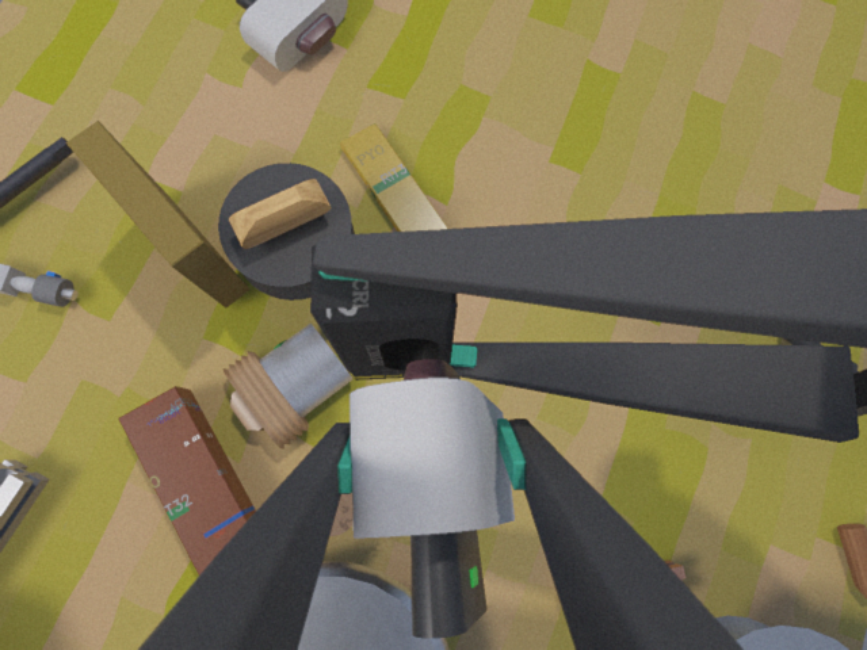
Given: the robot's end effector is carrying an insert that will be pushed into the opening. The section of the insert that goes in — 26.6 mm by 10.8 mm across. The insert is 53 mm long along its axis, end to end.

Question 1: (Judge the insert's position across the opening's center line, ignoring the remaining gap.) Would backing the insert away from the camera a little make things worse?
No
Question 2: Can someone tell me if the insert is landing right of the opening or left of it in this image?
It's landing right of it.
